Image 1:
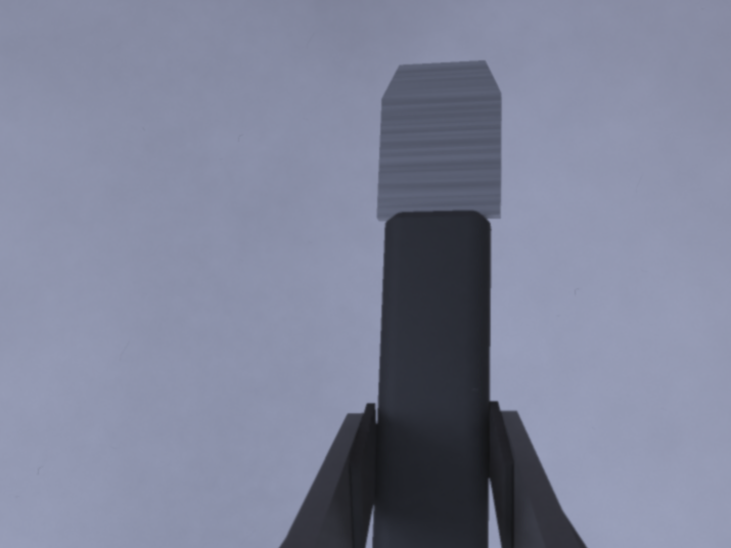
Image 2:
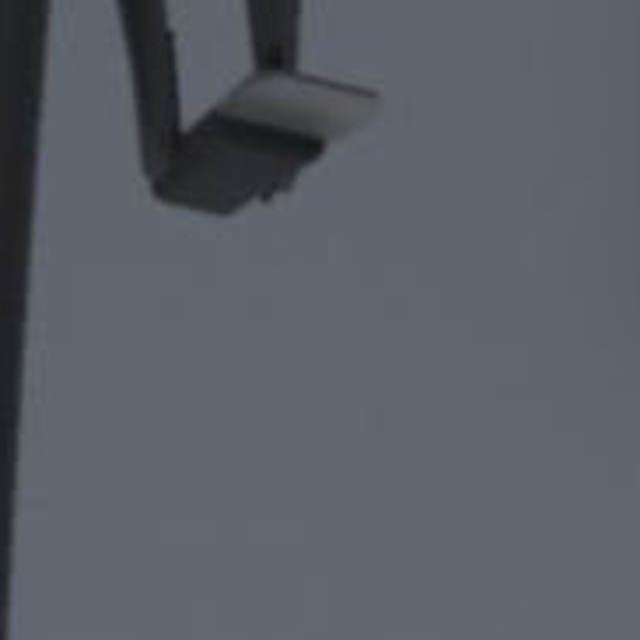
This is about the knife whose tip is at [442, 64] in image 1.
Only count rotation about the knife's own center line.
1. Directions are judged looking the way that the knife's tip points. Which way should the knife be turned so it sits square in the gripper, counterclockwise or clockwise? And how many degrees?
Clockwise, 6.8°
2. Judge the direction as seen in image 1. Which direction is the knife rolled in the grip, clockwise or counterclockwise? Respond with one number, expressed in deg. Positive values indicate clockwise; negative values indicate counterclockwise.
-6.8
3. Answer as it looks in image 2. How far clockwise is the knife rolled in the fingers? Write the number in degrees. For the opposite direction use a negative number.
6.8
